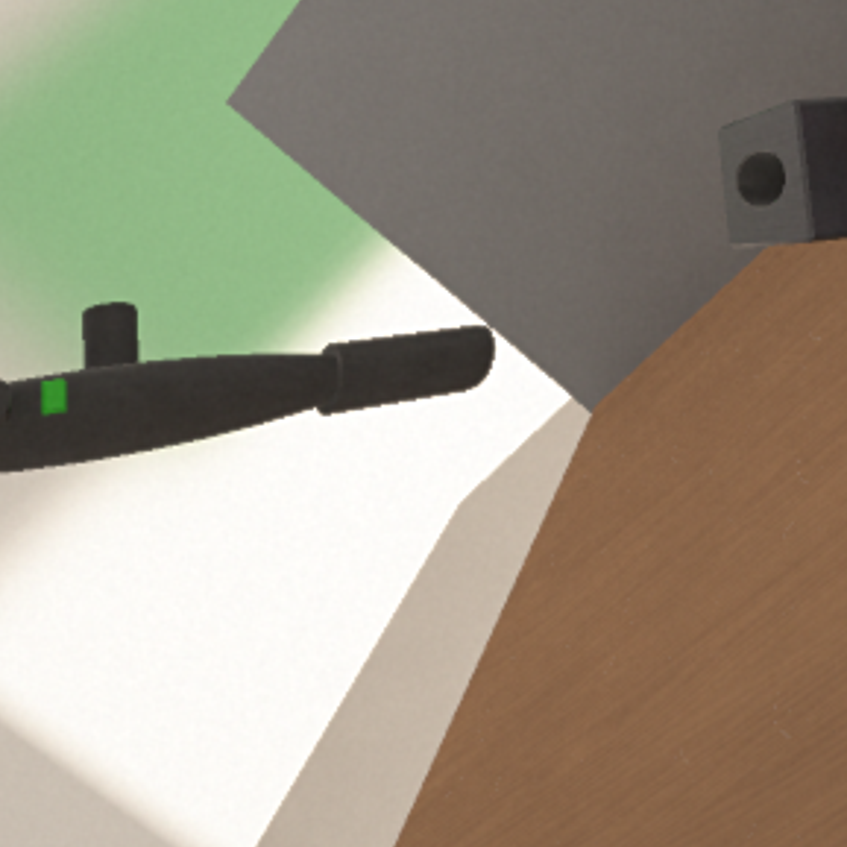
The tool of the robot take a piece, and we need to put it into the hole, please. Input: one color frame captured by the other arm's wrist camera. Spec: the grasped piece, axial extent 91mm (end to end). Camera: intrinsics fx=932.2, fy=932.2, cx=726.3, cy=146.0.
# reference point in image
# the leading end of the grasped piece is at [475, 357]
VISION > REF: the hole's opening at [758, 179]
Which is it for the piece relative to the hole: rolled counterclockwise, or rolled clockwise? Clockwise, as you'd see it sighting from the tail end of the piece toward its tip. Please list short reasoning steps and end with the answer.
Across its tip, its midline runs from [470, 330] to [480, 385]
Matched to the hole, that would run from [473, 329] to [476, 386]
So it's rolled about 19° counterclockwise
Final answer: Counterclockwise
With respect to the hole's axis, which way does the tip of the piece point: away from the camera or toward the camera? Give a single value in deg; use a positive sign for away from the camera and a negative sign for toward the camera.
13
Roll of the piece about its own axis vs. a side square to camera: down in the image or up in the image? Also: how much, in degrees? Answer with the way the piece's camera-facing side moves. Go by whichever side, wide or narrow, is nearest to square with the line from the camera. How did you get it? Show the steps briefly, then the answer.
Across its tip, its midline runs from [470, 330] to [480, 385]
Square to the camera, that would run from [472, 329] to [477, 386]
So it's rolled about 13° up in the image
Final answer: Up, 13°
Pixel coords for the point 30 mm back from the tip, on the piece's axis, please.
[43, 423]
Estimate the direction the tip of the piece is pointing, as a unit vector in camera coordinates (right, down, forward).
[0.81, -0.02, 0.58]
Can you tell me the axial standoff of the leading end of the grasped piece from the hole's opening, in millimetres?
28.1 mm
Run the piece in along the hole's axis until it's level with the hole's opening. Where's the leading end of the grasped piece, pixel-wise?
[768, 315]
